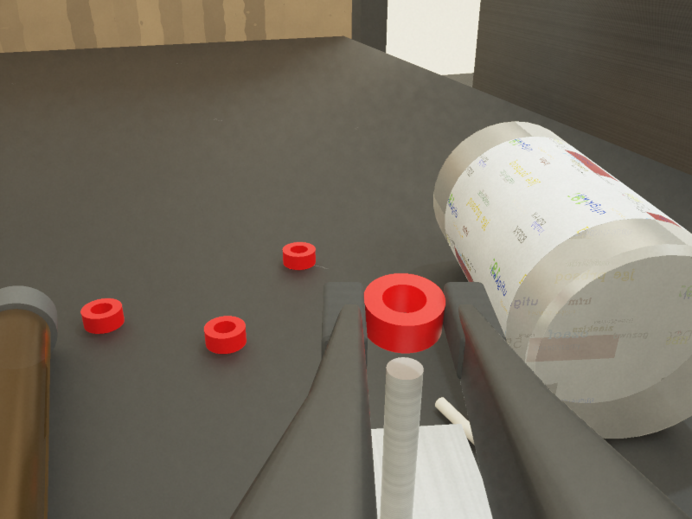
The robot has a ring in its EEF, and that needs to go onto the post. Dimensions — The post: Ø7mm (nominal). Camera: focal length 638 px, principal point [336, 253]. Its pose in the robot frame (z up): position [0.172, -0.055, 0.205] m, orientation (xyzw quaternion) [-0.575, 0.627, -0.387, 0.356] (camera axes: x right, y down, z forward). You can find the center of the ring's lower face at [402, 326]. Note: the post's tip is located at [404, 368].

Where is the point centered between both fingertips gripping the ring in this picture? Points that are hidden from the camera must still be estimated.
[402, 301]
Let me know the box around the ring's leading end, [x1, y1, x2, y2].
[362, 301, 441, 354]
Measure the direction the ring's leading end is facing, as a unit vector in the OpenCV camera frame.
[0.00, 0.81, 0.58]
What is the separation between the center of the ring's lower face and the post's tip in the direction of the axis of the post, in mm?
9.4 mm
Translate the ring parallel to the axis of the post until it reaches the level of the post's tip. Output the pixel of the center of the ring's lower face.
[399, 368]
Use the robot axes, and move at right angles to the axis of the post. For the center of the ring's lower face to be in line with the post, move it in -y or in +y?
-y
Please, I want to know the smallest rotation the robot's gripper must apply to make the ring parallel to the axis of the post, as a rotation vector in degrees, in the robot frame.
[1, 9, 0]
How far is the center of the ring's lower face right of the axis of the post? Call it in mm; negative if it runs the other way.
-1.0
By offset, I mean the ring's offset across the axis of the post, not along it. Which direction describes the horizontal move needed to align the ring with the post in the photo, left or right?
Right
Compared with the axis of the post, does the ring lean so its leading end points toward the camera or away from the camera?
Away
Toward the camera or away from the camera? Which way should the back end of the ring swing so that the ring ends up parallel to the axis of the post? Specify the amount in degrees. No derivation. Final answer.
Away, 9°
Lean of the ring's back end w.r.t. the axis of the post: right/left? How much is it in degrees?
Right, 1°
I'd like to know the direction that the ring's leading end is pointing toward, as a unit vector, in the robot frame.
[0.16, -0.01, -0.99]
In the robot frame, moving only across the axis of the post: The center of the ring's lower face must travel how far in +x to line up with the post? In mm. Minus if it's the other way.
-0.1
